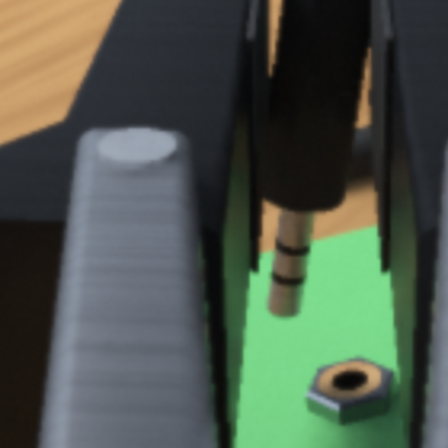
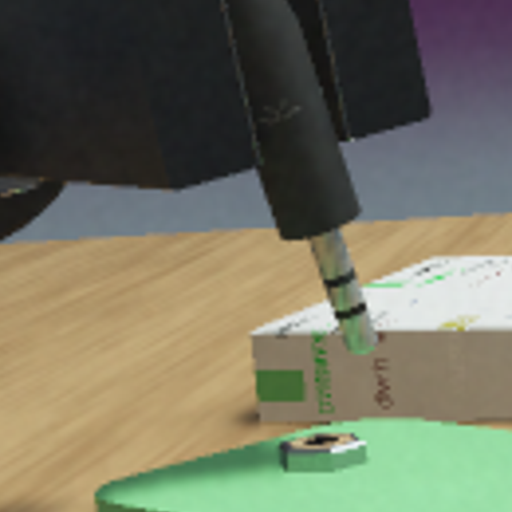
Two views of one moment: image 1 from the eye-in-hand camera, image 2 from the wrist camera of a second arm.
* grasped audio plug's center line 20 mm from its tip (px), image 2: x=301, y=168
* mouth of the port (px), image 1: x=349, y=380
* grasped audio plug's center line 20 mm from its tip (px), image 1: x=308, y=137
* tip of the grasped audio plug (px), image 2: x=364, y=350
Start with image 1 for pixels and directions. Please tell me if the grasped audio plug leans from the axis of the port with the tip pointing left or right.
left
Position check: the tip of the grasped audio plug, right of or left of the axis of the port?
left
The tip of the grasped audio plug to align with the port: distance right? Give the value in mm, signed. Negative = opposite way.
5.5
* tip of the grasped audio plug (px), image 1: x=283, y=312
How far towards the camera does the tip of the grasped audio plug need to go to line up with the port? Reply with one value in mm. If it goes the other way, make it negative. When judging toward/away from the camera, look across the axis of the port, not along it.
1.3
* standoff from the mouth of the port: 8.8 mm
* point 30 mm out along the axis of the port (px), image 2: x=292, y=148
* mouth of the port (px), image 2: x=321, y=441
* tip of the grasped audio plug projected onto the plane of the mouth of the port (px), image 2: x=372, y=433
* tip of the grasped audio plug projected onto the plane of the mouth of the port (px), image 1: x=295, y=382
